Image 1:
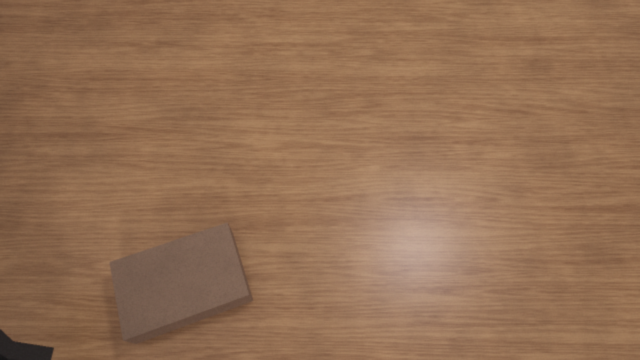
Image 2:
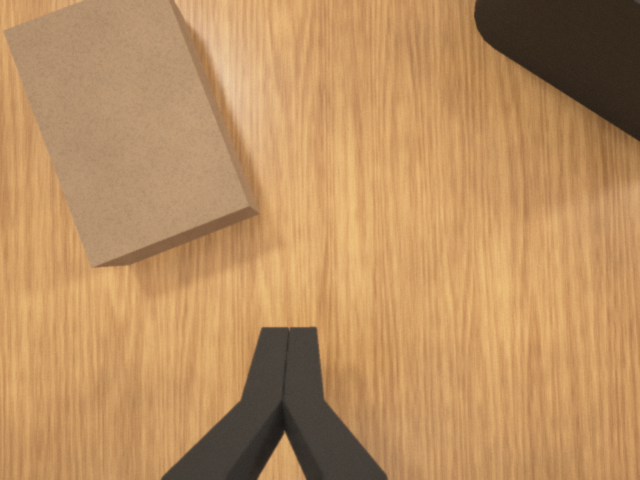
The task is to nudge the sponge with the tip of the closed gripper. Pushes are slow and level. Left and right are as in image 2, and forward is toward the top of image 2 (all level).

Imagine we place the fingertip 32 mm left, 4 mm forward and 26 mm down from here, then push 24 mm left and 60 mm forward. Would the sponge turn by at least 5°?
No.
